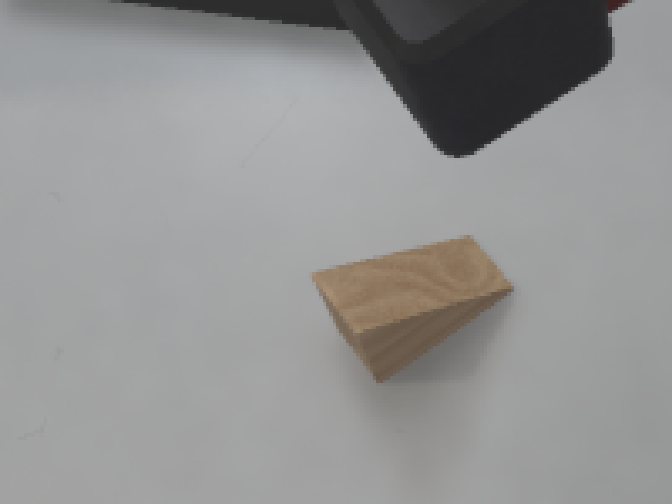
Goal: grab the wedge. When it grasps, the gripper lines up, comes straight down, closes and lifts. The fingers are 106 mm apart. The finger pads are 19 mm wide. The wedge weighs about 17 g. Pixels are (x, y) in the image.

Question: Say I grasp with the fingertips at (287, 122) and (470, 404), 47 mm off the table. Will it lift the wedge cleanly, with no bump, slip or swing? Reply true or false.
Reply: false
